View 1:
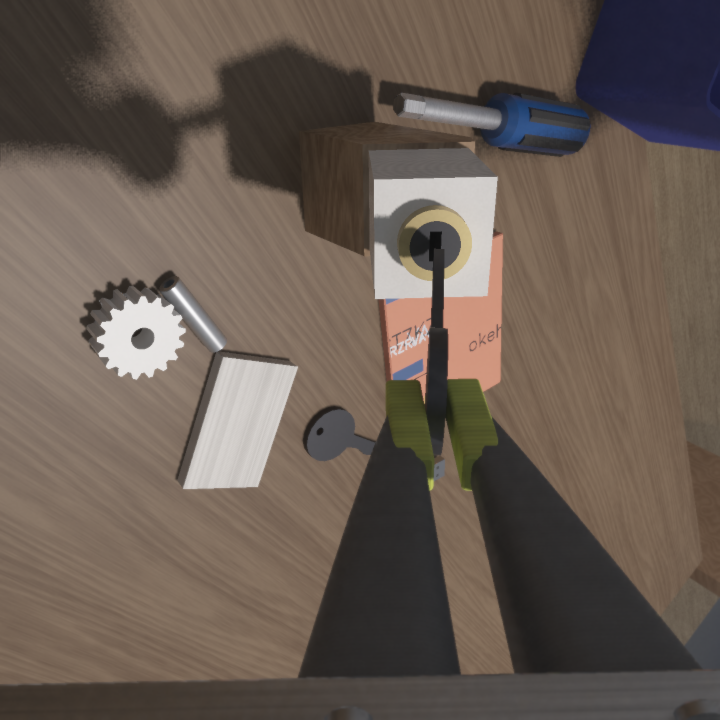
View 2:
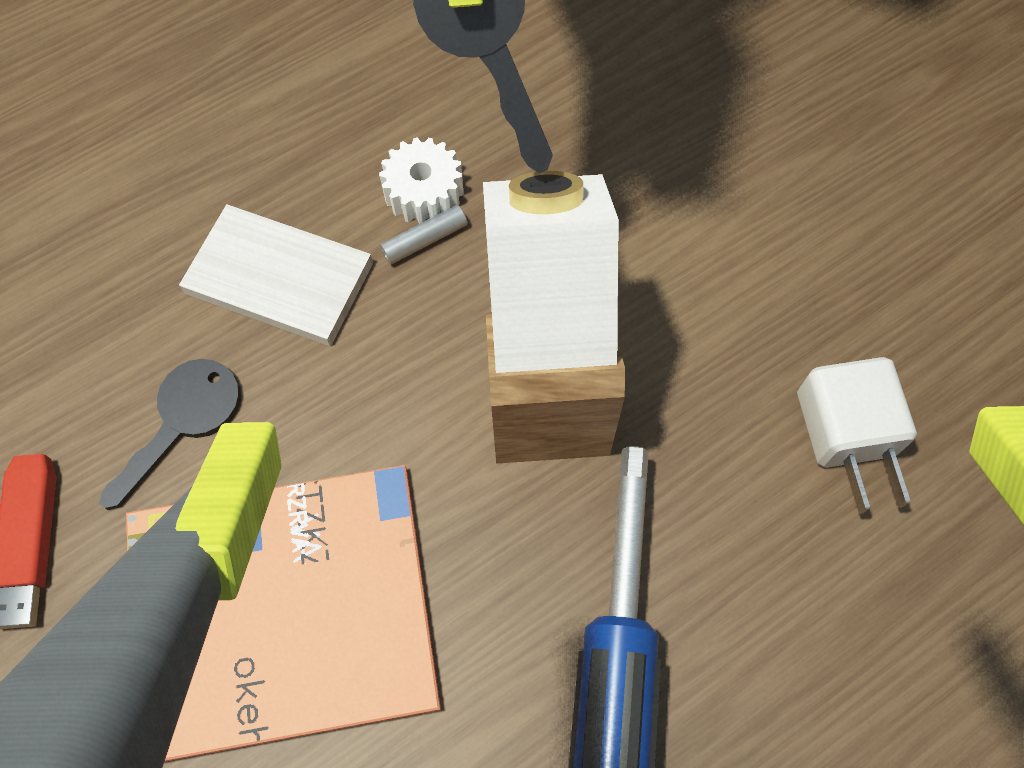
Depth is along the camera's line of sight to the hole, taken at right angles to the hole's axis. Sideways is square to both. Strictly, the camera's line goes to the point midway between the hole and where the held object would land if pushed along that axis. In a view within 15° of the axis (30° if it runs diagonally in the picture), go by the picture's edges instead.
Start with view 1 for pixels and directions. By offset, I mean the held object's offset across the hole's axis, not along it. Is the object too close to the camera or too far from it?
Too far

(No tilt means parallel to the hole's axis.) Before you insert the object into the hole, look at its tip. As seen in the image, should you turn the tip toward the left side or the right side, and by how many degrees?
The left side, 15 degrees

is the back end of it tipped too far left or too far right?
left

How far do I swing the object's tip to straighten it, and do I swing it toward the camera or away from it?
17°, away from the camera

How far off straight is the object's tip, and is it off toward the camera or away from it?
17°, toward the camera

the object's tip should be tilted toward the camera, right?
no
